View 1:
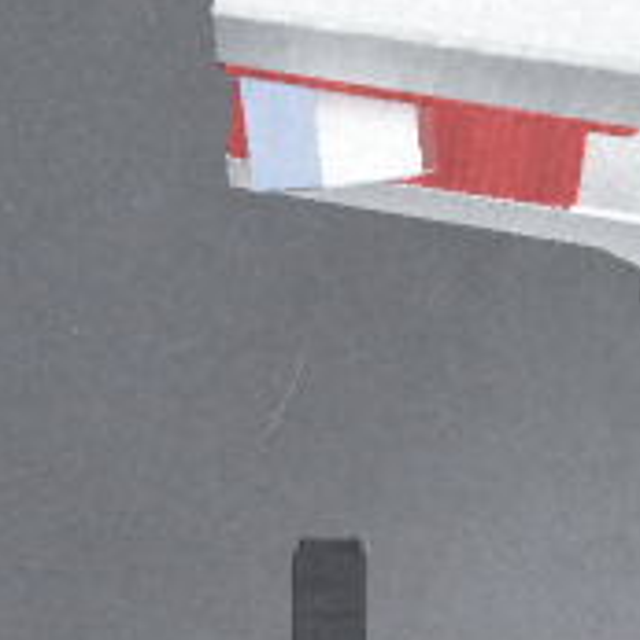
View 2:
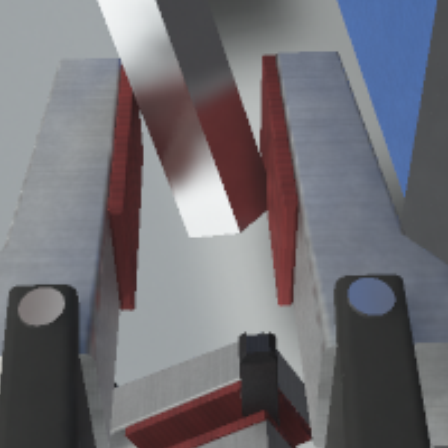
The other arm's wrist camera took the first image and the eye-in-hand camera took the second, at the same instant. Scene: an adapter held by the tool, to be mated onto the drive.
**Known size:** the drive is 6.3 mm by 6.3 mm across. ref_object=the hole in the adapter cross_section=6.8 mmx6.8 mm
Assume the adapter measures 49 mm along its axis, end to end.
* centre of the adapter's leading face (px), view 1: (347, 182)
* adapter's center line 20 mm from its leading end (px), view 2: (185, 92)
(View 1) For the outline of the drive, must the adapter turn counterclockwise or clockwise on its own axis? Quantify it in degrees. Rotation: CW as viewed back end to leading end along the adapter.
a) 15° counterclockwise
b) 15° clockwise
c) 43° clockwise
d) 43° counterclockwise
b
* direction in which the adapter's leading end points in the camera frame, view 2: [0.32, 0.89, 0.32]
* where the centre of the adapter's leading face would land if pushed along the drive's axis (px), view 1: (348, 541)
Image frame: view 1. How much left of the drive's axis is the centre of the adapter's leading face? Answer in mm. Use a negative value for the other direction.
-1.6
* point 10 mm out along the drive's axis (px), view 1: (329, 423)
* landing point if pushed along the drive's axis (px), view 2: (236, 350)
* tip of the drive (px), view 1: (329, 540)
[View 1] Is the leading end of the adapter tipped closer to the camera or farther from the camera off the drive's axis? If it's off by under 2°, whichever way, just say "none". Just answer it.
farther
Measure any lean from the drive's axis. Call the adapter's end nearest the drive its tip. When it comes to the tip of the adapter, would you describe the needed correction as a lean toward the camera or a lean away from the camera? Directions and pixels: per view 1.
Toward
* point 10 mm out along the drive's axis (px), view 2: (255, 298)
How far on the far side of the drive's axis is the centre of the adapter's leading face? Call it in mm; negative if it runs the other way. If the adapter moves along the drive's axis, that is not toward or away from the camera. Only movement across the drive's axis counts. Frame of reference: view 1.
-3.5
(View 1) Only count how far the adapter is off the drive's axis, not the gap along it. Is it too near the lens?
Yes
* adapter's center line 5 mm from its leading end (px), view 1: (340, 117)
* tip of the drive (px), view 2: (257, 343)
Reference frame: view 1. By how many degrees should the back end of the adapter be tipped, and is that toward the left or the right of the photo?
6°, toward the right.
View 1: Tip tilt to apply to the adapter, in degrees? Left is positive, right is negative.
+6°
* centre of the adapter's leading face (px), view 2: (227, 209)
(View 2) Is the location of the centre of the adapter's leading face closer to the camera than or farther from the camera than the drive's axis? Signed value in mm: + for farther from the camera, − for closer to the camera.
-1.5
